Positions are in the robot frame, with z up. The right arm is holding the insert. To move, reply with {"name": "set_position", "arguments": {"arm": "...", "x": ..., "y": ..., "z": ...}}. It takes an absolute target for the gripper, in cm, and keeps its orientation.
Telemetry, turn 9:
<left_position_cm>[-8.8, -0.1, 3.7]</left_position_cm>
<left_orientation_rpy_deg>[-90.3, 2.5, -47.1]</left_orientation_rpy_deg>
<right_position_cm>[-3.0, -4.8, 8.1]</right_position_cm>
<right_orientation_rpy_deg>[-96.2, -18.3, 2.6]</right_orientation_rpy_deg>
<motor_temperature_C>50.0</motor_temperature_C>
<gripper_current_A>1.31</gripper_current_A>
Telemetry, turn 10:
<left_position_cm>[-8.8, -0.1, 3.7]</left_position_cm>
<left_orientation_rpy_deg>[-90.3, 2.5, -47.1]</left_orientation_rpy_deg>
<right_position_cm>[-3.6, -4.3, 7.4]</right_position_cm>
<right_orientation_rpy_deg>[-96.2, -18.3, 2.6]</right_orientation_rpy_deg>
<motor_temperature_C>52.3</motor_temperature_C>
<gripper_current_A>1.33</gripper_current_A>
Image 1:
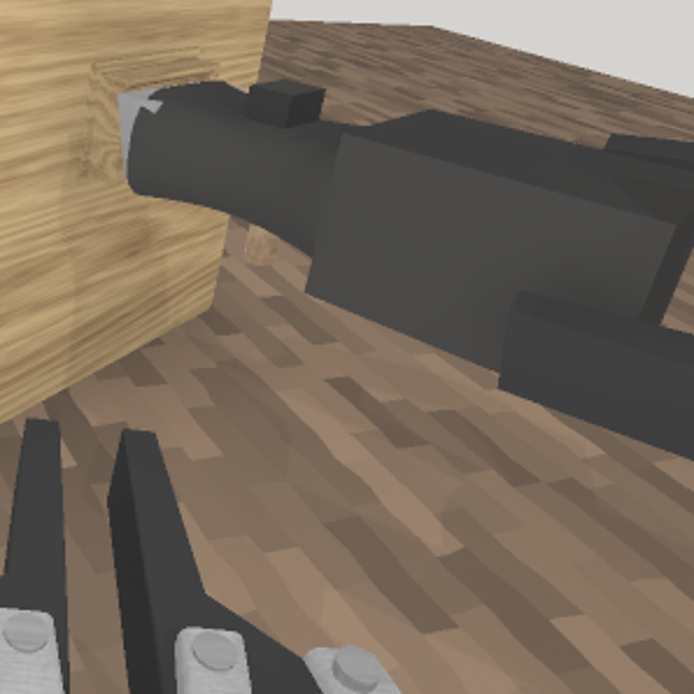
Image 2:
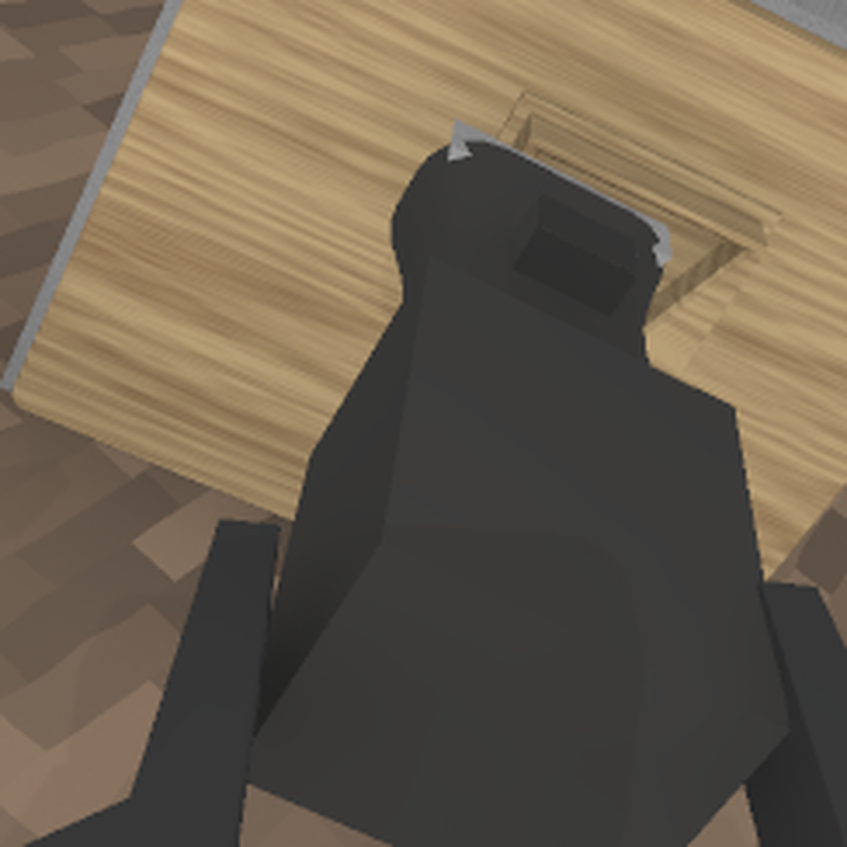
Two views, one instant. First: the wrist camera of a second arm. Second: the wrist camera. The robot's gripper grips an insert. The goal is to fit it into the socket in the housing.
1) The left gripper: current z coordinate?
3.7
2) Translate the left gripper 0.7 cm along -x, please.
{"name": "set_position", "arguments": {"arm": "left", "x": -9.5, "y": -0.1, "z": 3.7}}
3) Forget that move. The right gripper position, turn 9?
[-3.0, -4.8, 8.1]
